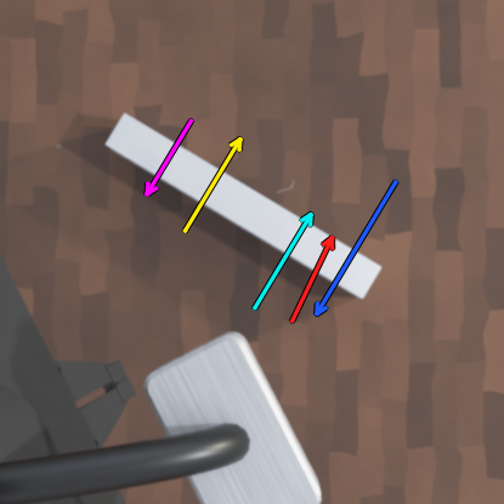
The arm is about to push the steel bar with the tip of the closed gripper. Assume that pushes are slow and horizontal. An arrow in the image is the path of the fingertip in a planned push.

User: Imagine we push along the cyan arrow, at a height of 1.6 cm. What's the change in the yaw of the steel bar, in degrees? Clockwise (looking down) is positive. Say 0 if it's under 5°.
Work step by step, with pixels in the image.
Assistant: The push goes from (254, 308) to (311, 214).
In the image, it goes mostly up.
The center of mass is at (244, 207).
The push's line passes right of the center of mass.
Pushing up, right of the center of mass, turns it counterclockwise.
Answer: -22
